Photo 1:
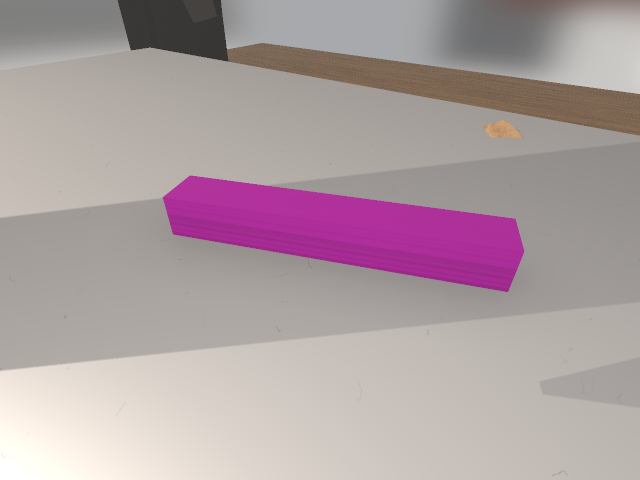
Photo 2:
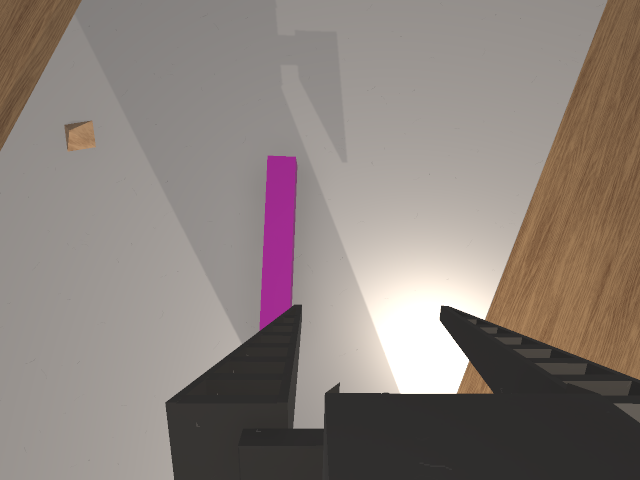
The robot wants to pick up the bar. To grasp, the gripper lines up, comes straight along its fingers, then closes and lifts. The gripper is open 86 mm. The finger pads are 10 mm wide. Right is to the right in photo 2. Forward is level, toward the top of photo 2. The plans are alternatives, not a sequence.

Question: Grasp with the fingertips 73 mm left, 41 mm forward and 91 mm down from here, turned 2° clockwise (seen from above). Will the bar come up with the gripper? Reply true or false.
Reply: true

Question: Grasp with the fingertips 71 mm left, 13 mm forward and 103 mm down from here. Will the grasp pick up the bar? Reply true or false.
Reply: true

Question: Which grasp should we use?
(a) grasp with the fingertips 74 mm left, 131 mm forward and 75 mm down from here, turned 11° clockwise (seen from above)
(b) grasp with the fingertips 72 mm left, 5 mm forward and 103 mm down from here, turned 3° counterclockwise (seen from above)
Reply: (b)

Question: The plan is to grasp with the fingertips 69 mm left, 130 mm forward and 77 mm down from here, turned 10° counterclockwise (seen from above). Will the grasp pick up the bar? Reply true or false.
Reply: false

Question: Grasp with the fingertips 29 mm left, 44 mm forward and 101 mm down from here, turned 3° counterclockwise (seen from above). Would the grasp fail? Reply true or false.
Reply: true

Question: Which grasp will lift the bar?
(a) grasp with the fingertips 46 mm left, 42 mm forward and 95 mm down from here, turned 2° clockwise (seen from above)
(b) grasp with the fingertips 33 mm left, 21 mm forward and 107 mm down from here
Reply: (a)
